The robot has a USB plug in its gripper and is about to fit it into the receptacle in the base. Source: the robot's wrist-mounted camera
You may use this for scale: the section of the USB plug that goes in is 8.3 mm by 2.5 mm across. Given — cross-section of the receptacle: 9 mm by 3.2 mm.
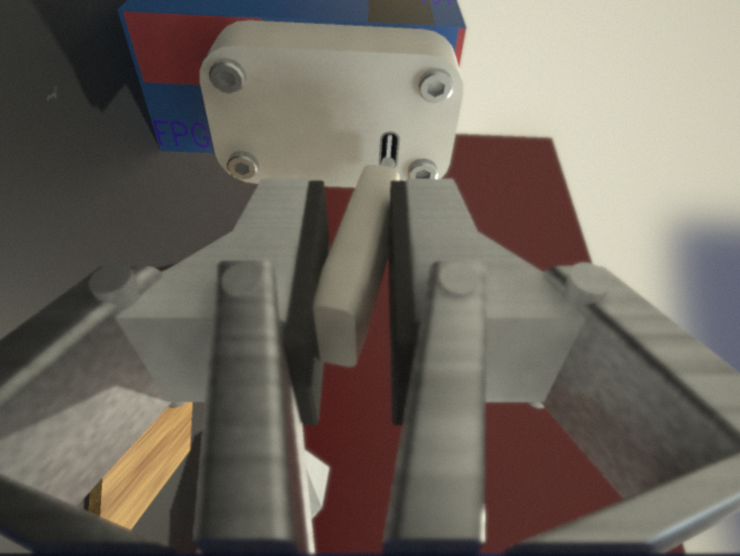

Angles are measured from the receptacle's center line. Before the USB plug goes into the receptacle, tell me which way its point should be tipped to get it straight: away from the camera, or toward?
Toward

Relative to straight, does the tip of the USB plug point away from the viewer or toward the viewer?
away

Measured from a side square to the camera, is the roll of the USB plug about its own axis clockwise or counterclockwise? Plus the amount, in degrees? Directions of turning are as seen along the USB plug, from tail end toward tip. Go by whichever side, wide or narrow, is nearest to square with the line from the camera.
counterclockwise, 13°

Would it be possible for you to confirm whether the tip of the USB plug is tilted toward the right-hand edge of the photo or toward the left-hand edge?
It is tilted toward the right-hand edge.

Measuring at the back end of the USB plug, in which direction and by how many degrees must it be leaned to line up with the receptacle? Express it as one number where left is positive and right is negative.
-12°

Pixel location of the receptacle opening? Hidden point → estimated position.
(389, 151)

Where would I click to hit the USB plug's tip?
(388, 174)

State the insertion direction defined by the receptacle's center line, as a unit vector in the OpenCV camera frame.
[0.00, -0.66, 0.75]

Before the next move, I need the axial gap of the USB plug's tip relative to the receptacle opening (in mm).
7 mm

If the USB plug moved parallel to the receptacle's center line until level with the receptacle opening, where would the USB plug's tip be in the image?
(387, 151)

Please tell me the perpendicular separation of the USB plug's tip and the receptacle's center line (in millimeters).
0 mm

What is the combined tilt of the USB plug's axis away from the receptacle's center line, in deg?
12°
